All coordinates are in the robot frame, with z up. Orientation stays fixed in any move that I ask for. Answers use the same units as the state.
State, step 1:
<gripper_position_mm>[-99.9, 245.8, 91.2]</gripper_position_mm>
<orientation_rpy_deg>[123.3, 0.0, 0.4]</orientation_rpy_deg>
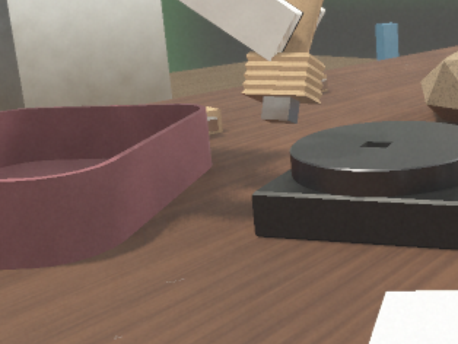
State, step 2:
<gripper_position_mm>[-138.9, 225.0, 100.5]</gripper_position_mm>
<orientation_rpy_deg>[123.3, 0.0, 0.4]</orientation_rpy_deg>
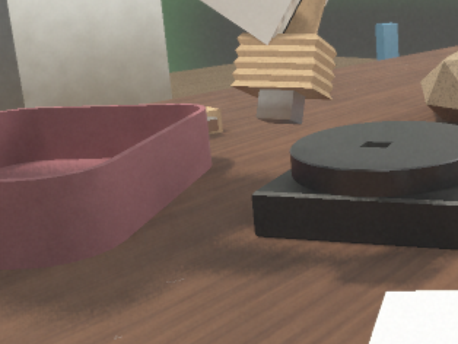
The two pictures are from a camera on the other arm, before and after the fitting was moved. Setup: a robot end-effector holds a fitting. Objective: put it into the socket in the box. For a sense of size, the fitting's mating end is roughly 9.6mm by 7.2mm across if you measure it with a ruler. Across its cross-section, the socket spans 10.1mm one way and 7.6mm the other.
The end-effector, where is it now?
[-138.9, 225.0, 100.5]
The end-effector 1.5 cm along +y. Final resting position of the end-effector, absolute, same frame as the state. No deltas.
[-138.9, 240.0, 100.5]
